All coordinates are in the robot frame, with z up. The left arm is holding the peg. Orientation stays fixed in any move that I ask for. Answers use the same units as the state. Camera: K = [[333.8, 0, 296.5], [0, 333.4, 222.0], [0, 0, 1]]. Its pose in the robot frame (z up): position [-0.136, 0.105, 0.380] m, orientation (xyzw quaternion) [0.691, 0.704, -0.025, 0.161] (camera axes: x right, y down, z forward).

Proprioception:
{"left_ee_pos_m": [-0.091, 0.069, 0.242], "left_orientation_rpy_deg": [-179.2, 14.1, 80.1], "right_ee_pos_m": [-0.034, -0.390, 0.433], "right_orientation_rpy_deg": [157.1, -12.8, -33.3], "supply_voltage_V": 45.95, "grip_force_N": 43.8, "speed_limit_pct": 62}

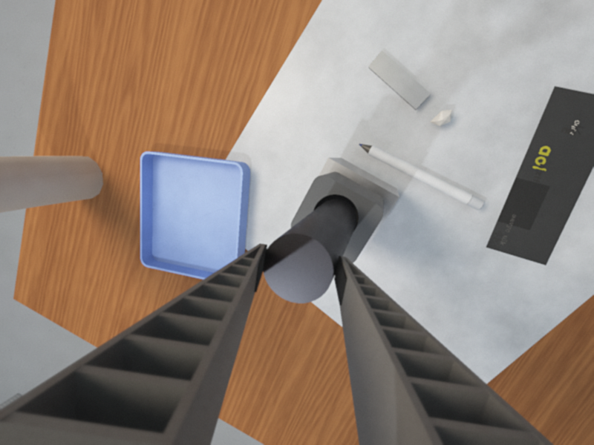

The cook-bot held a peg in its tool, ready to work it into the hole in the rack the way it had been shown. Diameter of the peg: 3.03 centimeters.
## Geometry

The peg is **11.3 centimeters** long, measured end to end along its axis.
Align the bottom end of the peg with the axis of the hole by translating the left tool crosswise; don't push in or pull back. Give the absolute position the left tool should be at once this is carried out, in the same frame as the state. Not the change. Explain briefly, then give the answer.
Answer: Now at [-0.091, 0.069, 0.242]
Move by [-0.001, -0.001, 0.000]
x: -0.091 - 0.001 = -0.092
y: 0.069 - 0.001 = 0.068
z: 0.242 + 0.000 = 0.242
So: [-0.092, 0.068, 0.242]
